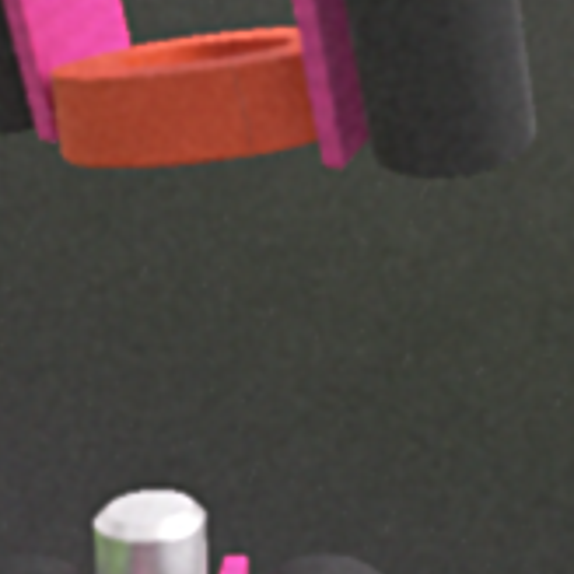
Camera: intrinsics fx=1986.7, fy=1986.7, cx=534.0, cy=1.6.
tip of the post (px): (149, 507)
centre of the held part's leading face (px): (217, 137)
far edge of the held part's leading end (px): (215, 116)
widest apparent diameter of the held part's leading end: 307 px
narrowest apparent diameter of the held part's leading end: 45 px
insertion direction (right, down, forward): [0.00, 0.99, 0.14]
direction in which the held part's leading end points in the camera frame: [0.11, 0.99, 0.10]
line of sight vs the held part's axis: 81°
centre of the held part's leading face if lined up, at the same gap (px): (139, 161)
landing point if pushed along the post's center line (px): (224, 465)
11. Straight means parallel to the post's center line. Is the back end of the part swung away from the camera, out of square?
Yes
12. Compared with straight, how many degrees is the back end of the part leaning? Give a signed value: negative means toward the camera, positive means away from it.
+3°
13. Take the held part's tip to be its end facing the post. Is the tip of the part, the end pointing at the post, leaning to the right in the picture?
Yes
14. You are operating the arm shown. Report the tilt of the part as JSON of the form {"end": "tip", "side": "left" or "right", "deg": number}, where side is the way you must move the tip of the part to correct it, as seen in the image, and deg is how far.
{"end": "tip", "side": "left", "deg": 6}
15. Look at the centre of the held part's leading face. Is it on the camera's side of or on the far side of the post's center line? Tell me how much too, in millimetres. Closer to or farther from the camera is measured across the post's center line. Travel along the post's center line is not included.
far side, 6.2 mm
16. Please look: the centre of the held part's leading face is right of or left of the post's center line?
right
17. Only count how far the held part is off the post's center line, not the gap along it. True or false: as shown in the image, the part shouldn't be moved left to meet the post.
False
